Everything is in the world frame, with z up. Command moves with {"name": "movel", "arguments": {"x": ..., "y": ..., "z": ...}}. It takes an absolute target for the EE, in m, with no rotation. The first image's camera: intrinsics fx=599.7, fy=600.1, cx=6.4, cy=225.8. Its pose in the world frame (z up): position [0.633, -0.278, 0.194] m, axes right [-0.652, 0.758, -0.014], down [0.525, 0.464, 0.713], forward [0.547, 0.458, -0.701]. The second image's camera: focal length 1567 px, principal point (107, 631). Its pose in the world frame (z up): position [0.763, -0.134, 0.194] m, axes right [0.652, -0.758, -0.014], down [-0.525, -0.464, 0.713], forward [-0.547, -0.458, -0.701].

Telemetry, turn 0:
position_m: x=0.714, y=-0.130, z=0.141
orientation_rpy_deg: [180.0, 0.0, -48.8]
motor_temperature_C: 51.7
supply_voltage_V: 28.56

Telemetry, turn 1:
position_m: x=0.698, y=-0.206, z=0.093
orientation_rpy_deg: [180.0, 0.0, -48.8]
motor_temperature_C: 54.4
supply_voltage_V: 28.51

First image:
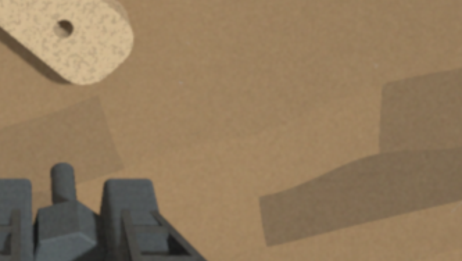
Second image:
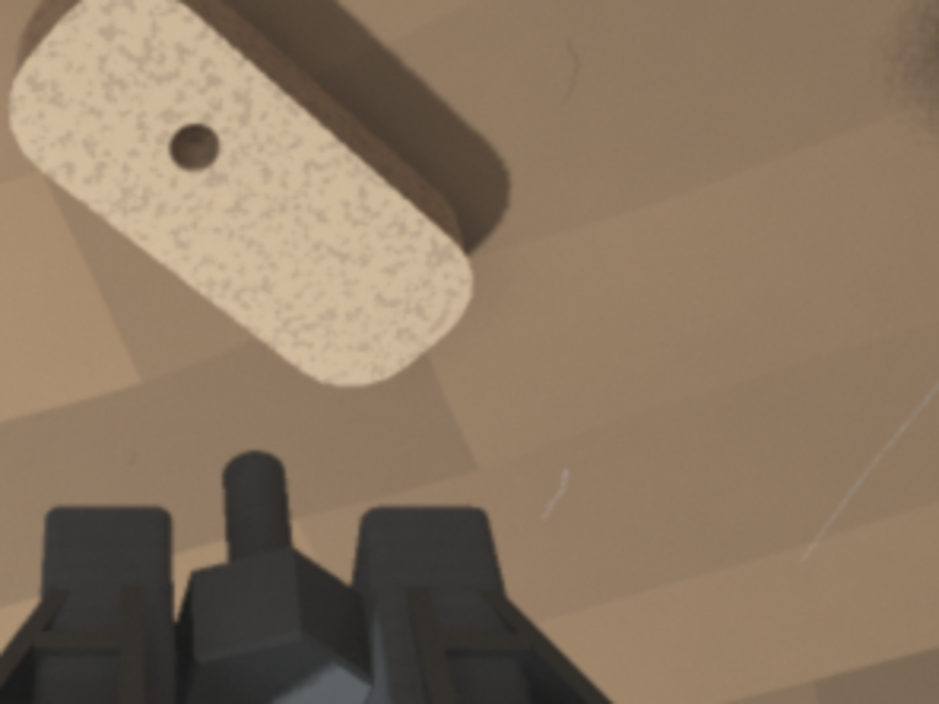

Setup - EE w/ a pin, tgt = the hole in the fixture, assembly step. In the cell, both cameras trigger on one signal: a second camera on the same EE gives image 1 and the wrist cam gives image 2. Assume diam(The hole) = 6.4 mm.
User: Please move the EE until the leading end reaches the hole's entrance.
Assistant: {"name": "movel", "arguments": {"x": 0.693, "y": -0.205, "z": 0.025}}

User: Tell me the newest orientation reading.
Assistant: [180.0, 0.0, -48.8]

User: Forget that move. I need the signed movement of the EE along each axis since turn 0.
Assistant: x=-0.016, y=-0.076, z=-0.048

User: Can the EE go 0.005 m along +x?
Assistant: {"name": "movel", "arguments": {"x": 0.703, "y": -0.206, "z": 0.093}}
